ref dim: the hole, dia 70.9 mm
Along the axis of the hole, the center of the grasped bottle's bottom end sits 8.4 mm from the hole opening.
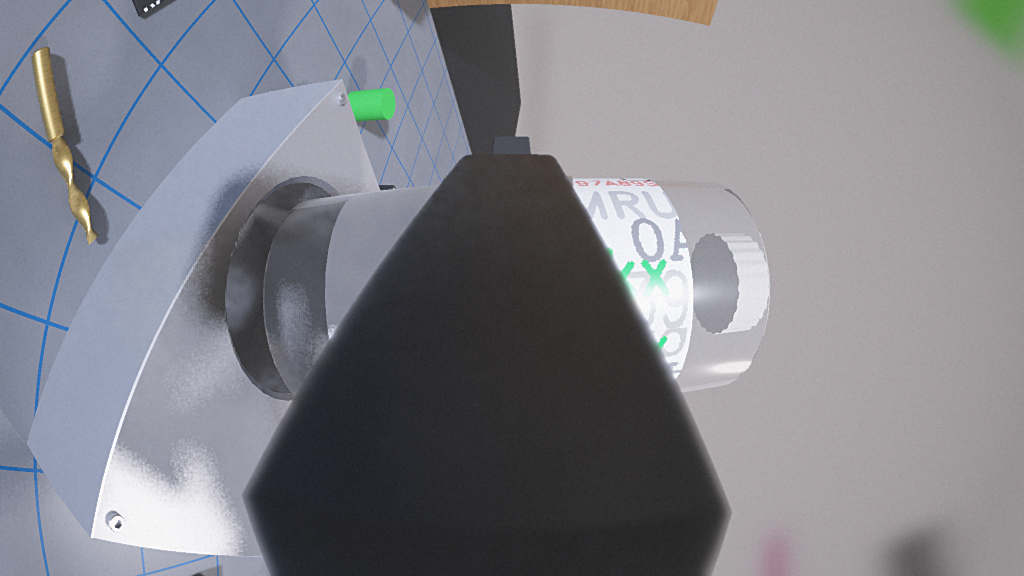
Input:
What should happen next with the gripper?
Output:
Tilt the grasped bottle's rear end 9.9° down in the image and 7.8° closer to the camera, pivoting on its leading end. Shift the grasped bottle 5 mm up in the image and 4 mm farther from the camera. Then push it straight in.
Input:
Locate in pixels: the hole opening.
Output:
(307, 289)
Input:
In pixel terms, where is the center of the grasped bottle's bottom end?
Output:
(317, 306)
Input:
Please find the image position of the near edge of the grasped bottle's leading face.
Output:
(262, 297)
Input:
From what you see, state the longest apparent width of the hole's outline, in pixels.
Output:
212 px
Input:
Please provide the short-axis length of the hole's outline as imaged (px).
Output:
126 px
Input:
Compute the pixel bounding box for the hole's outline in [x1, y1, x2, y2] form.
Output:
[230, 182, 358, 394]
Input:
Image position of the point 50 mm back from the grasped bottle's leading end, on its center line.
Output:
(474, 297)
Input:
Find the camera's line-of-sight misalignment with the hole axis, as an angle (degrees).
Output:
53.0°
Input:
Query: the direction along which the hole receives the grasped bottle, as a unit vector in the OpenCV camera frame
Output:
[-0.99, -0.10, 0.12]
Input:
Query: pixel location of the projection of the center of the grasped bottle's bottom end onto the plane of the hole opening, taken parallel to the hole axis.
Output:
(297, 303)
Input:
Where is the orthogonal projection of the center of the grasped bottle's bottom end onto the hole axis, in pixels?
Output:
(327, 292)
